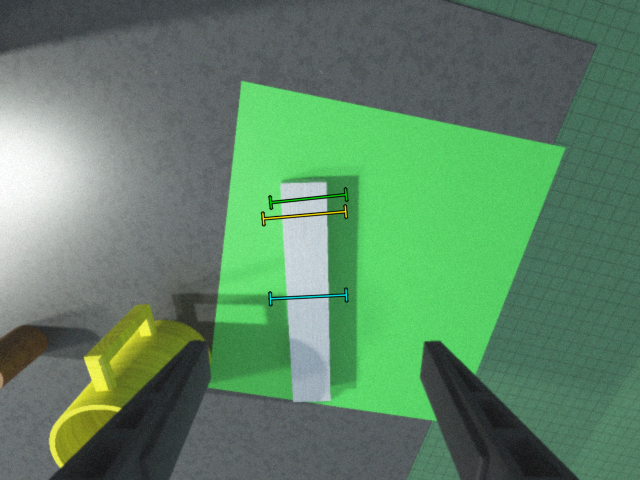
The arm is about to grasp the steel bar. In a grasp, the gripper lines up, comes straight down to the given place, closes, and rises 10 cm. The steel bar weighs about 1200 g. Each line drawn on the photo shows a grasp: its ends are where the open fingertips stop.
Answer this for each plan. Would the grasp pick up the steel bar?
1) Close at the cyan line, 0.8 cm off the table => Yes.
